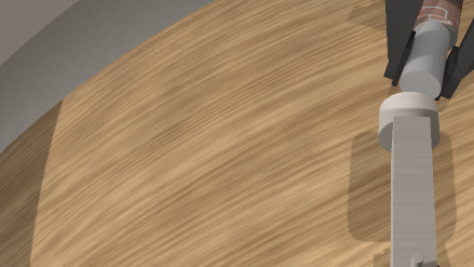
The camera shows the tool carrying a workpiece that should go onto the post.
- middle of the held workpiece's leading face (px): [408, 111]
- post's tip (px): [420, 86]
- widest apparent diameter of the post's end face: 42 px
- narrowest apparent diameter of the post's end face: 30 px
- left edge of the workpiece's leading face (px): [379, 109]
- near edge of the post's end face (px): [423, 71]
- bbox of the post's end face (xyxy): [399, 71, 441, 101]
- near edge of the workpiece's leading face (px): [413, 91]
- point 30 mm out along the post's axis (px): [406, 148]
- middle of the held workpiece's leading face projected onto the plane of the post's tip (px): [415, 84]
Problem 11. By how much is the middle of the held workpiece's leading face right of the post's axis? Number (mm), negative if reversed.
-2.0
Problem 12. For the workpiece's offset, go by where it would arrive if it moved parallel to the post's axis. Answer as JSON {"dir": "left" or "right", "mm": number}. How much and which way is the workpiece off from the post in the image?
{"dir": "left", "mm": 2.0}
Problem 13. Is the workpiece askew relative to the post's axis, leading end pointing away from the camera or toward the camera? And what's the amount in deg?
0°
